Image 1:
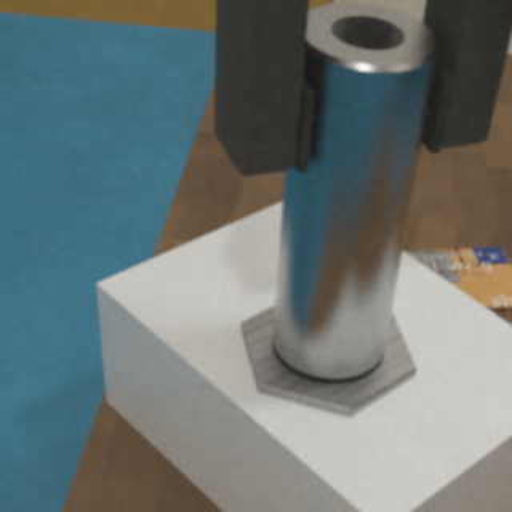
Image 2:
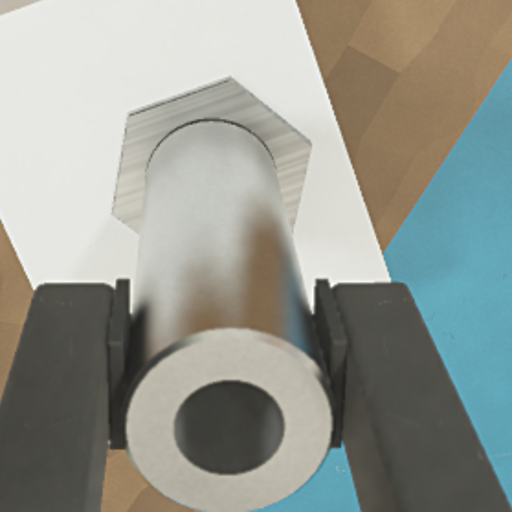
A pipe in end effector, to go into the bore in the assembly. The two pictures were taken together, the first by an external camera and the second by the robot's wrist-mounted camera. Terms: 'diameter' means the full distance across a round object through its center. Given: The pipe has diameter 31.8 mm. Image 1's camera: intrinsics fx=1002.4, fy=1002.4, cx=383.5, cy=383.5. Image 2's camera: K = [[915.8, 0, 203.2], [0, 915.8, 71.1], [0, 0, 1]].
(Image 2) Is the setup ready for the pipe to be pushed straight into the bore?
Yes. It's lined up and straight, so slide it straight in.
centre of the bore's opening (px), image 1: (328, 344)
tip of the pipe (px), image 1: (329, 338)
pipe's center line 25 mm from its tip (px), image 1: (338, 268)
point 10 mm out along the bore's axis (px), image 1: (331, 317)
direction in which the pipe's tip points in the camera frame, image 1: [-0.13, 0.71, 0.69]
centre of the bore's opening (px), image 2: (211, 180)
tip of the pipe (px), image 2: (211, 183)
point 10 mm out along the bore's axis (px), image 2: (212, 197)
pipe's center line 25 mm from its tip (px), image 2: (214, 229)
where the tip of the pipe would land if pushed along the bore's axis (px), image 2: (210, 180)
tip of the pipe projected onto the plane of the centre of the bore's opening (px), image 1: (328, 344)
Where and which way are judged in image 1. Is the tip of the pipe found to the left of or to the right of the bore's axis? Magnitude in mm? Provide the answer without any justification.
0.1 mm right
